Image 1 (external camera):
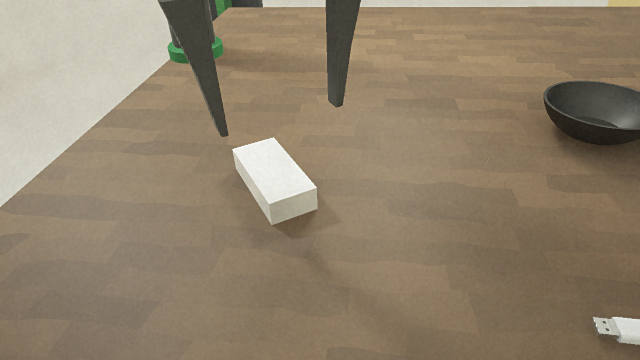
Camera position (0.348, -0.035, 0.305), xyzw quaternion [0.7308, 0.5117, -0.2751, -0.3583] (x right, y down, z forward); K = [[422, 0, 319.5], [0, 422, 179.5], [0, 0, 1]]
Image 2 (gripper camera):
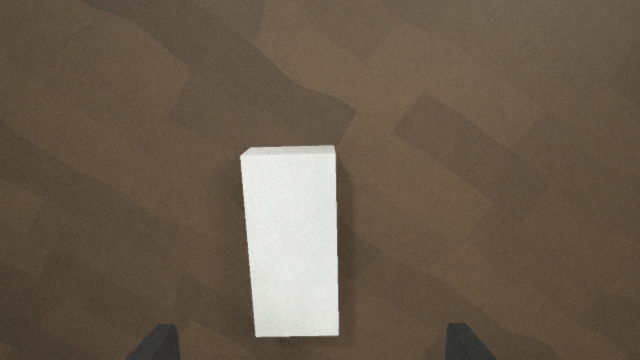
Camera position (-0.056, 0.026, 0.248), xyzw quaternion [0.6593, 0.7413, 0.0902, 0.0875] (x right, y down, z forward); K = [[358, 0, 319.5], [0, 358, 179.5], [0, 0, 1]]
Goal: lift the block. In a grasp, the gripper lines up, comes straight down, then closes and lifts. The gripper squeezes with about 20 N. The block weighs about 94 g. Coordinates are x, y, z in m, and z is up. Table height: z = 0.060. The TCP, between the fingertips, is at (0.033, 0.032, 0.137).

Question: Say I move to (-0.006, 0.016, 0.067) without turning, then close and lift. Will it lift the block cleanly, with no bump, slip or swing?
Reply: Yes.
